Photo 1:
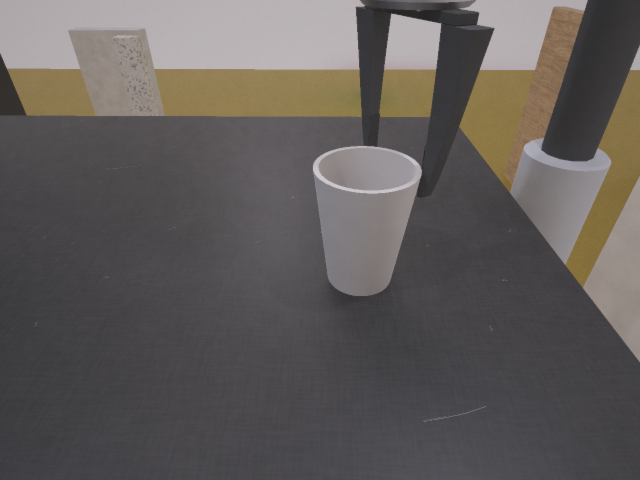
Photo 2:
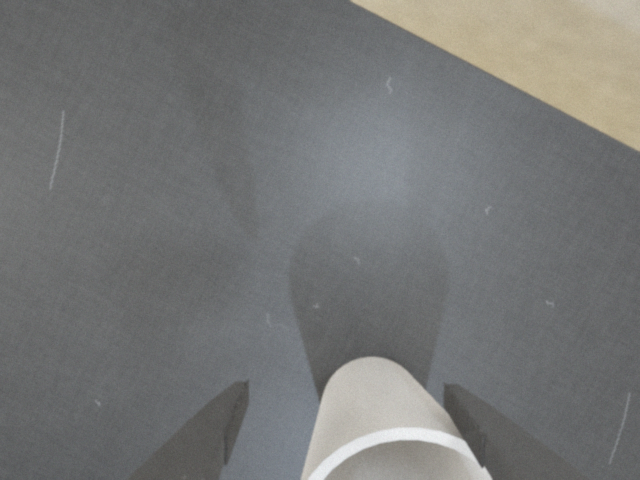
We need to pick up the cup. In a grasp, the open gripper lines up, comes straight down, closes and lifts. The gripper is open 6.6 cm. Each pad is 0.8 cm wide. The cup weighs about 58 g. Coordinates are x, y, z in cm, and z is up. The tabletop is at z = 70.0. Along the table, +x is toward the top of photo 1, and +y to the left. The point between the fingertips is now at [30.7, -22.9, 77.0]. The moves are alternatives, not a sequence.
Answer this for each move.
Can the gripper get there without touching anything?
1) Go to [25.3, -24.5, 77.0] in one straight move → No
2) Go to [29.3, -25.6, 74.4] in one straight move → Yes
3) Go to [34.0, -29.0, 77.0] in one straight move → Yes
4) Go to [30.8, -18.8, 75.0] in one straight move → No
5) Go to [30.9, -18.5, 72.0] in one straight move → No
